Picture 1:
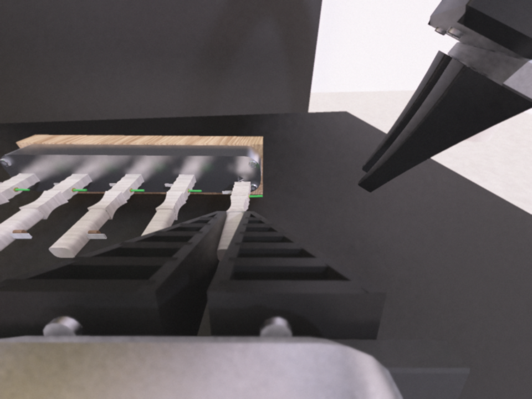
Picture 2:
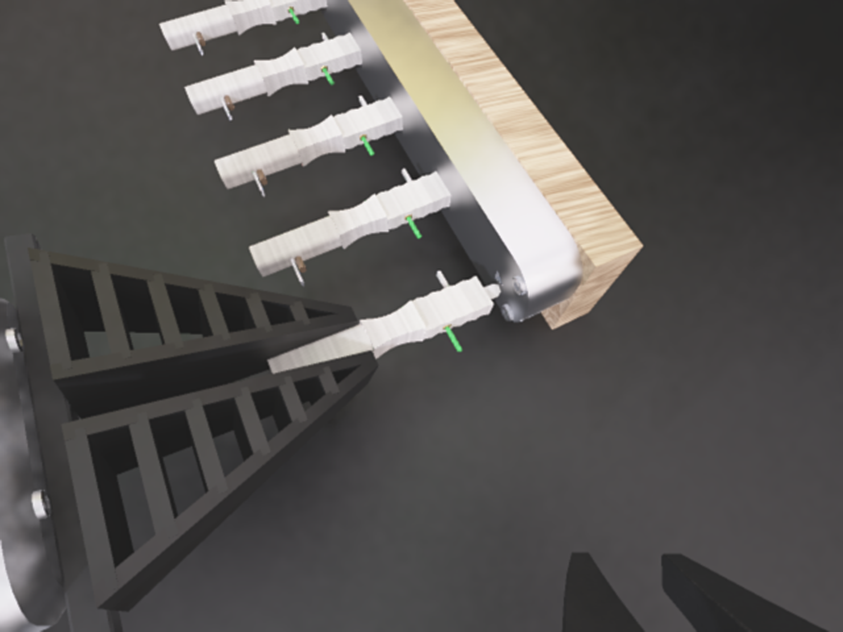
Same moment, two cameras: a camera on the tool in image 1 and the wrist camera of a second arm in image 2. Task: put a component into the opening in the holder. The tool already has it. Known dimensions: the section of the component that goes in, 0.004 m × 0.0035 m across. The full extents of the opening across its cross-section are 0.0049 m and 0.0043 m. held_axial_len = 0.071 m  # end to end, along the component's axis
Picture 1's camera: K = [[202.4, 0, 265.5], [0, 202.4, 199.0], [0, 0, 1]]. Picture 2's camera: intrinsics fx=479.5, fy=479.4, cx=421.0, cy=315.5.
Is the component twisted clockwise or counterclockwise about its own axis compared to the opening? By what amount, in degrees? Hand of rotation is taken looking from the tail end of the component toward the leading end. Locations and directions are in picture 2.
Unclear from this view: somewhere between 8 degrees clockwise and 40 degrees counterclockwise. I'd look again from closer, or from another side.
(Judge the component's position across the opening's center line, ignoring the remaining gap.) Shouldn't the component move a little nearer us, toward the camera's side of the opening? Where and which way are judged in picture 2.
Yes
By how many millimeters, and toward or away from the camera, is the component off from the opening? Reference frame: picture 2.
1.4 mm away from the camera.
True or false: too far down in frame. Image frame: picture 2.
True
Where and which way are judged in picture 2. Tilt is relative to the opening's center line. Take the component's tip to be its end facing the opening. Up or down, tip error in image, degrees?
Down 2°
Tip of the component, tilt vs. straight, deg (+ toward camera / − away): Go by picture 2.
-7°
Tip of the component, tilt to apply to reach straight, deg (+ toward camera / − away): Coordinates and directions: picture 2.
7°
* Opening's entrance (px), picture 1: (240, 178)
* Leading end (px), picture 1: (243, 182)
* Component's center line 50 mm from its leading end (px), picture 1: (234, 224)
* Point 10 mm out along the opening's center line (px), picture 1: (238, 186)
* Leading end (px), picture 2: (498, 288)
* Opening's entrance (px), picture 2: (498, 277)
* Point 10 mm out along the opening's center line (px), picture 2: (469, 290)
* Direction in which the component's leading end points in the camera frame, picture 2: [0.89, -0.35, 0.30]
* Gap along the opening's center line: 0.8 mm
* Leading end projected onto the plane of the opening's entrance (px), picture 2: (500, 287)
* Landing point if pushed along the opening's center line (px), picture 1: (243, 181)
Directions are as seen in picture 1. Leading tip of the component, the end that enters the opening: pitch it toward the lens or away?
Toward the lens
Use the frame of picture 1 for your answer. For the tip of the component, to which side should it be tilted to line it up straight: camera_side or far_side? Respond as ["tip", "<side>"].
["tip", "camera_side"]
